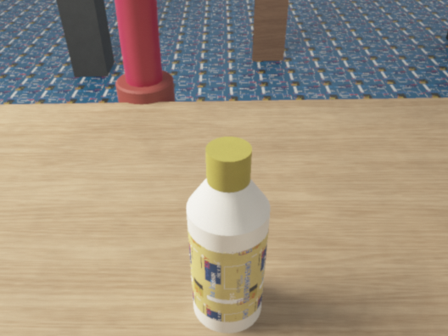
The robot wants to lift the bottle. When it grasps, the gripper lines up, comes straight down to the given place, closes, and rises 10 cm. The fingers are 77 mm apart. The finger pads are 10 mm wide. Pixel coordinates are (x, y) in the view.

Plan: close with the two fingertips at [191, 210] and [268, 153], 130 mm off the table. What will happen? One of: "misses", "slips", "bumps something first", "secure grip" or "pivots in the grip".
secure grip
